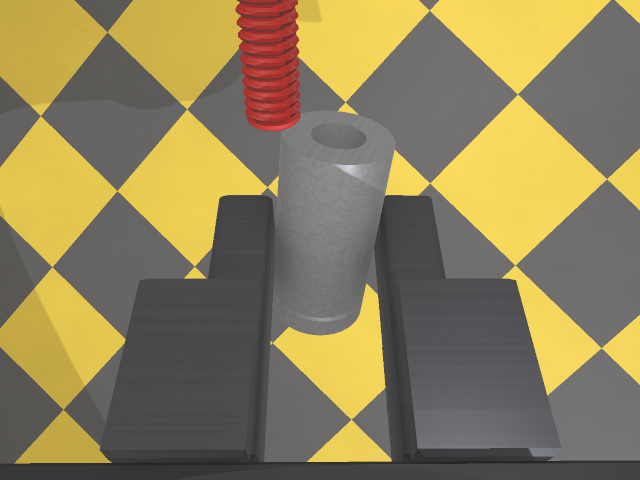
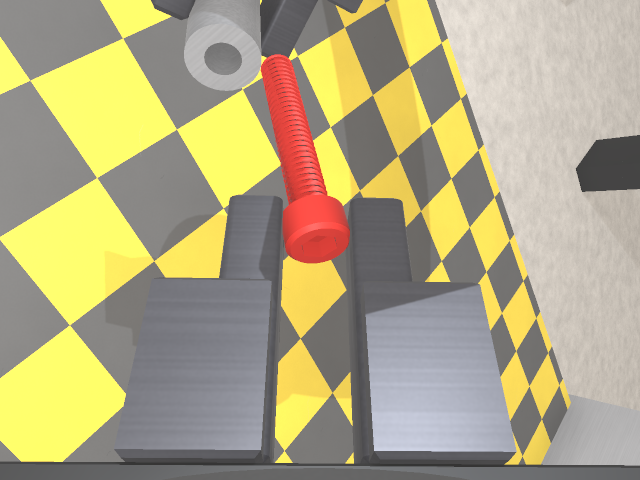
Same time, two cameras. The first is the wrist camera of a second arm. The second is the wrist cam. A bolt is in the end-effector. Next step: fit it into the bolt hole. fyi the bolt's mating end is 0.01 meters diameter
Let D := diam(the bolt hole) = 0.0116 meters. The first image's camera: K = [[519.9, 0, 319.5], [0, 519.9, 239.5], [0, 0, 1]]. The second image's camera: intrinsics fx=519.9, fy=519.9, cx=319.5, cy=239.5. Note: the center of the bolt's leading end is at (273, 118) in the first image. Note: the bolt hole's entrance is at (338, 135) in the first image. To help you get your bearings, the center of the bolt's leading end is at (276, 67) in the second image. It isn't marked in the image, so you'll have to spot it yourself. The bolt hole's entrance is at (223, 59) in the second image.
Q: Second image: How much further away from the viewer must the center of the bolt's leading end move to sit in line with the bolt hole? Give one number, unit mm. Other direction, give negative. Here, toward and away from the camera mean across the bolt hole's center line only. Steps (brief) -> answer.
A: The second image: tip at (276, 67), bolt hole at (223, 59)
The first image: tip at (273, 118), bolt hole at (338, 135)
Let g be the gap along the axis, d the offset away from the second image's camera, and s the offset to the right in the second image
s ≈ 16.3 mm
In the second image it looks 0.8 mm out along the axis: 0.57 g + 0.82 d - 0.07 s = 0.8
In the first image it looks 1.4 mm out along the axis: 0.89 g + 0.37 d - 0.25 s = 1.4
Solving: g = 7.3 mm, d = -2.7 mm
Final answer: 2.7

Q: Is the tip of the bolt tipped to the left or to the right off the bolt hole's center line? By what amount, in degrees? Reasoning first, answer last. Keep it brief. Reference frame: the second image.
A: Tip at (276, 67)
50 mm back along its center line: (306, 190)
If it were straight, that would be at (283, 191)
The difference has a component of 22.1 px to the right
At about 4.04 px/mm, that's 22.1 / 4.04 = 5.5 mm
Its back end leans asin(5.5 / 50) = 6° that way, so its tip points to the left
Final answer: left, 6°

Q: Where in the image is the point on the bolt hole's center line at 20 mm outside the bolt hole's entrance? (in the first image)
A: (351, 36)

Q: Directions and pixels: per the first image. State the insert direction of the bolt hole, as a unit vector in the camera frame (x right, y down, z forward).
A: [-0.10, 0.78, 0.62]

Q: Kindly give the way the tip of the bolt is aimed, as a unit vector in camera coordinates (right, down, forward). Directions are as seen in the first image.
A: [0.00, 0.75, 0.66]

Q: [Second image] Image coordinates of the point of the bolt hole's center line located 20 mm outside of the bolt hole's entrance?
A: (221, 100)

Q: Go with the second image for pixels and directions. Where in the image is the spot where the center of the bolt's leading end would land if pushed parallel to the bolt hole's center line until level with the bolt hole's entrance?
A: (275, 53)

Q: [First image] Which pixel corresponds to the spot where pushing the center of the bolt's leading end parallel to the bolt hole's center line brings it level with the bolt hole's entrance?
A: (271, 153)
